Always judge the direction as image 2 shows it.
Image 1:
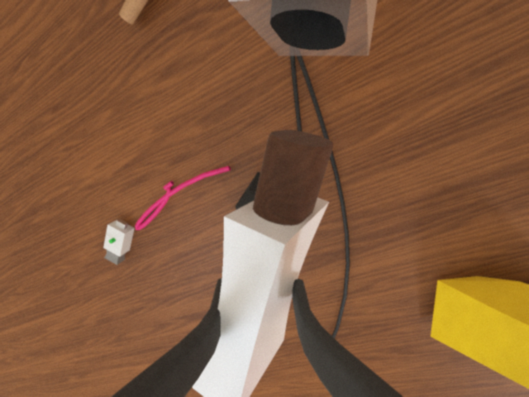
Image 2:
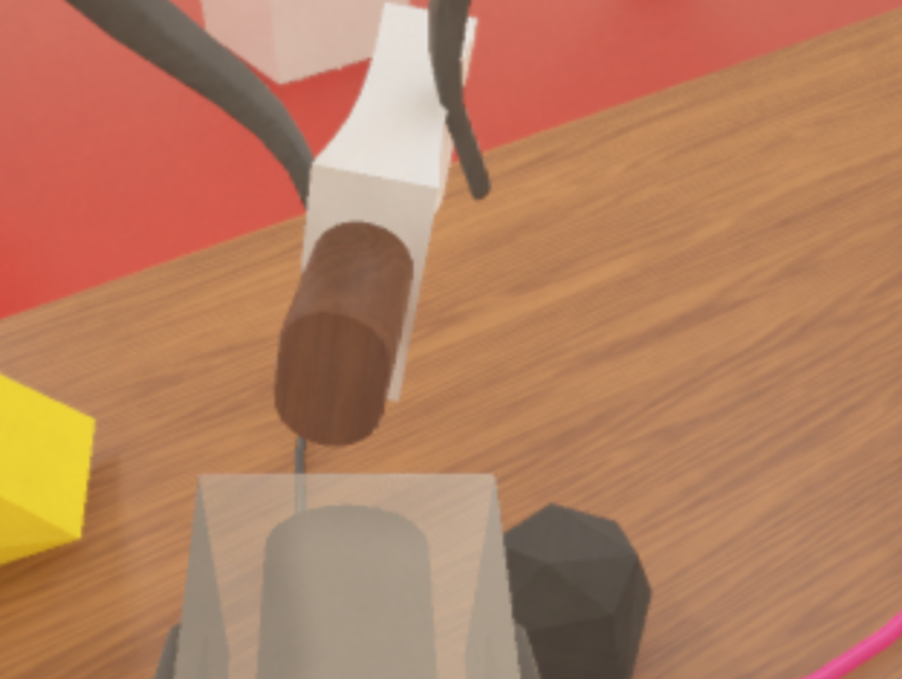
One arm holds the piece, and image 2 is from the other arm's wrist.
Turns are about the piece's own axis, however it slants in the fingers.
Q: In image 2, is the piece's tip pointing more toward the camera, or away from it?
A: toward

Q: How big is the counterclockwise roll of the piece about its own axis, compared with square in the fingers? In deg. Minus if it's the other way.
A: -28.0
